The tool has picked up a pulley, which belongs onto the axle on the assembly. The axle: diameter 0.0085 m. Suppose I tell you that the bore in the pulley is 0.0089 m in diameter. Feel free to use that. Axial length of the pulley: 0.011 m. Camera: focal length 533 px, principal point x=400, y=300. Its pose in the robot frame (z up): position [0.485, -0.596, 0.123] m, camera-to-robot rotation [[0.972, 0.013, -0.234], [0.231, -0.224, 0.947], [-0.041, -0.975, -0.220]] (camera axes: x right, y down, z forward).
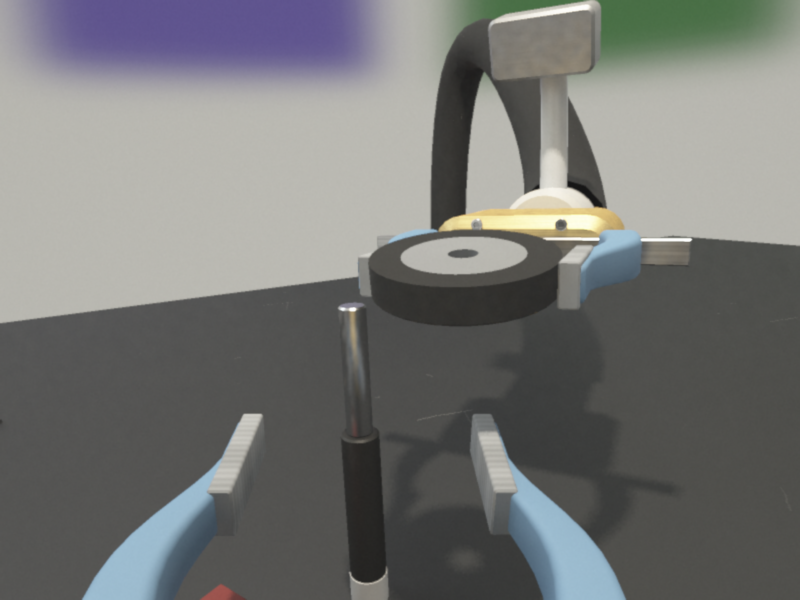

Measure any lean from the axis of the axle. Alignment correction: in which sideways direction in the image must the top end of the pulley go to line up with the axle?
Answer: Right
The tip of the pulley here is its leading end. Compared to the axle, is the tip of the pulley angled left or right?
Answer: Right.
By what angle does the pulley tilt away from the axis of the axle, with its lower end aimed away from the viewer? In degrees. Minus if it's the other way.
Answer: +9
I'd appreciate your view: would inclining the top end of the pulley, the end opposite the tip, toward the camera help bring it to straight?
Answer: No
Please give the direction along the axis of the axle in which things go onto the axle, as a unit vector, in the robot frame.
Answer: [0.00, 0.00, -1.00]
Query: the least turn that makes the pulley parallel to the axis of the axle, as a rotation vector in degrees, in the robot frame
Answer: [-9, 0, 0]
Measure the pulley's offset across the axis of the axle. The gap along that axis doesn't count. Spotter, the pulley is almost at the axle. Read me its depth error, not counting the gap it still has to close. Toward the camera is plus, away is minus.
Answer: +2 mm
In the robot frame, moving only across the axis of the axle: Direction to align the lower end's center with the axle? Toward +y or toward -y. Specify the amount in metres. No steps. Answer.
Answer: -y, 0.005 m
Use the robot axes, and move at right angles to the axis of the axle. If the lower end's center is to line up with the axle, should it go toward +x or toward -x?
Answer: -x
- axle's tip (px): x=352, y=305
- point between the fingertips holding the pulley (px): x=458, y=280
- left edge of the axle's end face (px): x=339, y=305
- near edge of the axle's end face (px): x=350, y=308
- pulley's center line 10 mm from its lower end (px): x=463, y=256
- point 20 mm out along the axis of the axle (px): x=348, y=239
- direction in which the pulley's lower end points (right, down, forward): [0.07, 0.93, 0.37]
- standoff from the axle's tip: 0.004 m
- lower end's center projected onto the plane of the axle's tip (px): x=464, y=302
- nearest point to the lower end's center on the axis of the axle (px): x=351, y=291
